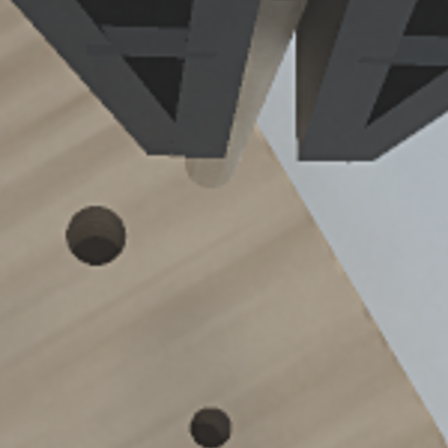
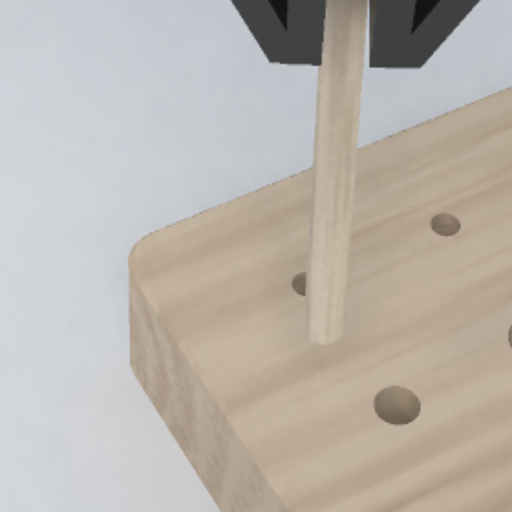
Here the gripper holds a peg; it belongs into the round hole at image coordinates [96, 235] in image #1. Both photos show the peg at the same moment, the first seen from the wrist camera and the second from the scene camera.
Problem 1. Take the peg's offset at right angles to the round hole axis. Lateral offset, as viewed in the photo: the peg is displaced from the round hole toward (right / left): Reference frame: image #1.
Right
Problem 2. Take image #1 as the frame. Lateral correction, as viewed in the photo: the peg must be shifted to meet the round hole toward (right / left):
Left
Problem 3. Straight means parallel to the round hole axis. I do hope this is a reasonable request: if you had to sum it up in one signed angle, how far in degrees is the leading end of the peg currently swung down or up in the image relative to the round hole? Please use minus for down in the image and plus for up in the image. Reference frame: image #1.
+2°
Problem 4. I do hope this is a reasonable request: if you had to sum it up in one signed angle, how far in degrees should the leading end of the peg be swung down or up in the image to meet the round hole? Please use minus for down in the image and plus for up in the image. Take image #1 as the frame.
-2°
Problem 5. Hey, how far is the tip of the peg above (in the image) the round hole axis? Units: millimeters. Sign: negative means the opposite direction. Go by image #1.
2.9
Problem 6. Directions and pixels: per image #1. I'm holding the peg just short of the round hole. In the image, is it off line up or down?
up
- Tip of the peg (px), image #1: (210, 162)
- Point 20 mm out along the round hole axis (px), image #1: (96, 188)
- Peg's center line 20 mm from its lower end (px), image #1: (228, 111)
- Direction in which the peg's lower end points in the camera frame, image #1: [-0.08, -0.01, 1.00]
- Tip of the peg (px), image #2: (323, 328)
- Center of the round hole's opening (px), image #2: (397, 405)
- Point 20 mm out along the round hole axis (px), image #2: (412, 287)
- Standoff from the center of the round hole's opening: 16.5 mm
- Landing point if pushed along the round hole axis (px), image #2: (315, 424)
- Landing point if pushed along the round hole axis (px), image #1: (200, 203)
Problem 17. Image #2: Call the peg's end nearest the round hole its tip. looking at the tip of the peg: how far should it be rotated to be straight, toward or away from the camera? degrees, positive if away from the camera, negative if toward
+2°
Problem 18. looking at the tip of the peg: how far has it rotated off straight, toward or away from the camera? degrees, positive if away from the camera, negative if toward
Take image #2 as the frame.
-2°
